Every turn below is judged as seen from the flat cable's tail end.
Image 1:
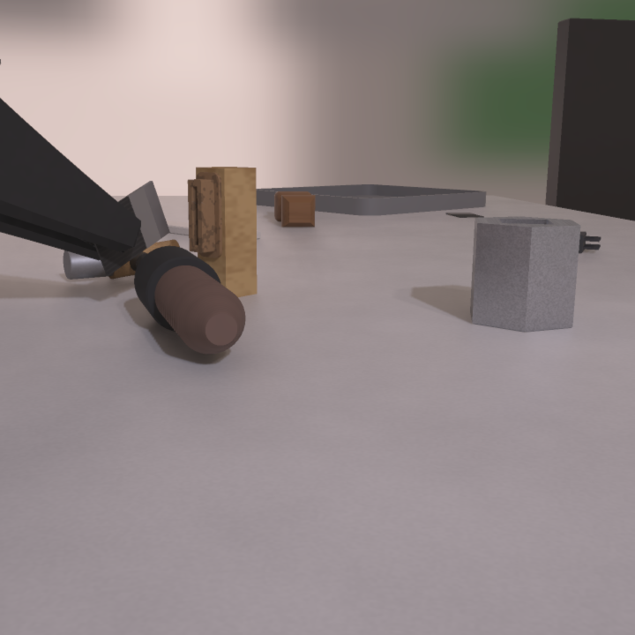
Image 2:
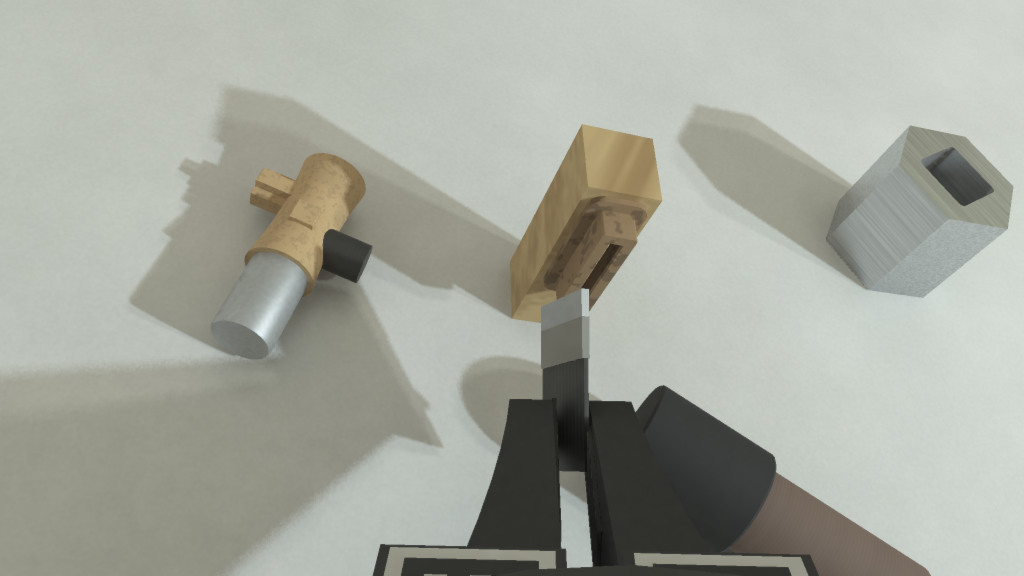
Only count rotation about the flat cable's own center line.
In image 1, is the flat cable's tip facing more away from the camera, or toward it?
away
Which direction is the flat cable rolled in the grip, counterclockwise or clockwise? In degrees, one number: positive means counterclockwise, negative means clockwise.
-19.9
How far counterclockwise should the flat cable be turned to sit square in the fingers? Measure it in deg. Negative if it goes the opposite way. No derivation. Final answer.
19.9
